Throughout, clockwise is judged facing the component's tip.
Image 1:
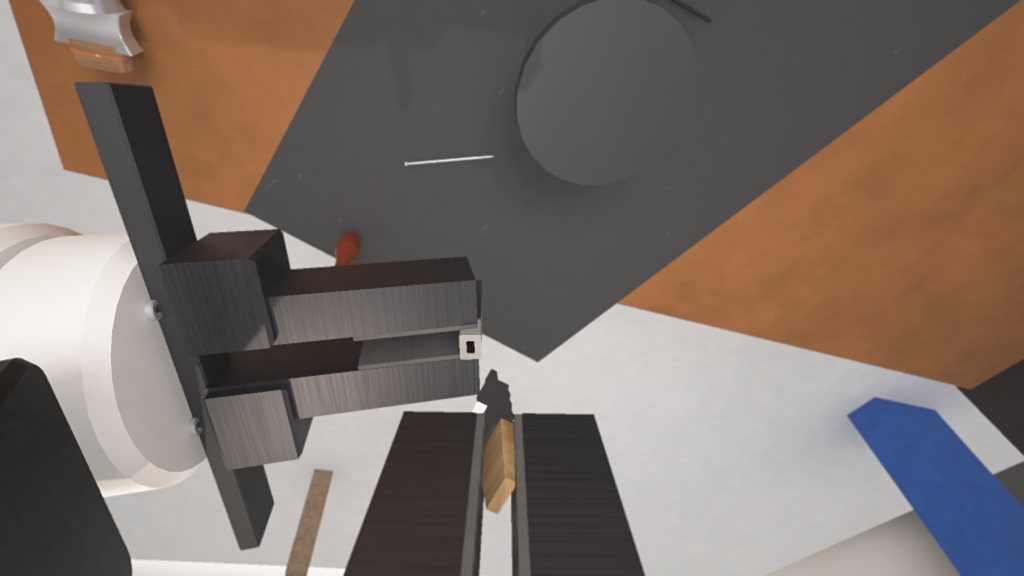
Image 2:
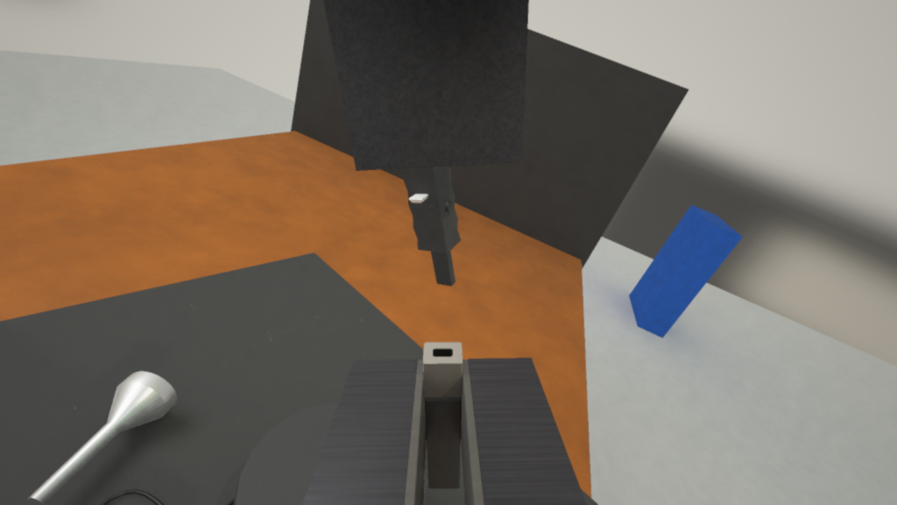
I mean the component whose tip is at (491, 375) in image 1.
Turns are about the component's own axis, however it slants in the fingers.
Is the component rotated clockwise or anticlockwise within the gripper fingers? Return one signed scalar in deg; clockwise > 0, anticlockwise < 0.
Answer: -27.2
